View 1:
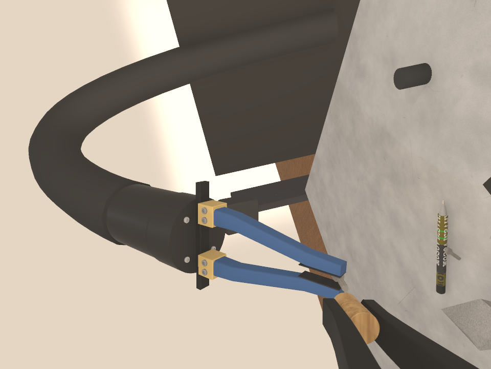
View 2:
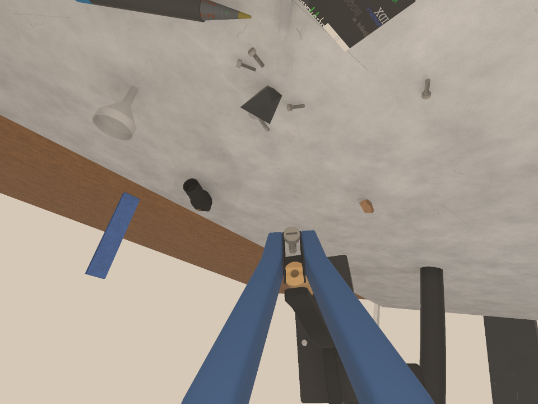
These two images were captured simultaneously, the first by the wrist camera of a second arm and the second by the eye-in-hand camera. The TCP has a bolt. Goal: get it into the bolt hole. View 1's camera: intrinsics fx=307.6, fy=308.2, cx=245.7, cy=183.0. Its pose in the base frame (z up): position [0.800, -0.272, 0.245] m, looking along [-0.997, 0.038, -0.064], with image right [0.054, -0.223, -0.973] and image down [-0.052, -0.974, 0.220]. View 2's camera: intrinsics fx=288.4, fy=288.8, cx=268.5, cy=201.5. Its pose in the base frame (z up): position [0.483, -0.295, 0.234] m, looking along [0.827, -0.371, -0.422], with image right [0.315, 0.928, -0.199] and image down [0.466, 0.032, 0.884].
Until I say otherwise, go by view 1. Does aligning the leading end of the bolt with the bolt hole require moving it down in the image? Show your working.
Tip at (345, 288), bolt hole at (344, 305)
Gap along the axis ≈ 17.4 mm
Pushed straight in, it lands at (355, 298)
Its miss has a component of 6.6 px up in the image
Scale that way ≈ 1.93 px/mm
Offset = 6.6 / 1.93 = 3.4 mm
Answer: Yes
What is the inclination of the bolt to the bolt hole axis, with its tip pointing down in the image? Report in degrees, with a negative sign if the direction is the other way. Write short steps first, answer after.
Tip at (345, 288)
10 mm back along its center line: (340, 280)
If it were straight, that would be at (340, 283)
The difference has a component of 3.4 px up in the image
At about 1.65 px/mm, that's 3.4 / 1.65 = 2.1 mm
Its rear end leans asin(2.1 / 10) = 12° that way, so its tip points down in the image
Answer: 12
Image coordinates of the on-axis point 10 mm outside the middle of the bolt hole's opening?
(339, 298)
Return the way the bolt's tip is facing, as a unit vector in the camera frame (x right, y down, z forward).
[-0.02, 0.17, -0.98]
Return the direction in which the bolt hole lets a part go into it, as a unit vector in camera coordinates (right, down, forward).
[-0.02, -0.04, -1.00]
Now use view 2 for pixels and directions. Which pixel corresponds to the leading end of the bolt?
(292, 250)
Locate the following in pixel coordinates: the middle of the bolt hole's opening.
(294, 273)
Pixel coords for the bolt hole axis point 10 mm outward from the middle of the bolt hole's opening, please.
(290, 266)
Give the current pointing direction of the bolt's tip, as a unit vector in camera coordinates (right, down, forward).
[0.10, 0.56, 0.83]
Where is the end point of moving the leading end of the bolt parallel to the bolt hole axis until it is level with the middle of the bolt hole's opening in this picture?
(300, 262)
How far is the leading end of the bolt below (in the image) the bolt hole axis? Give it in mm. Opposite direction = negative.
-5.6
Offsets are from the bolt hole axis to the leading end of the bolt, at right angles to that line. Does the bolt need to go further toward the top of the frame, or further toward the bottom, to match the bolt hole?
Further toward the bottom
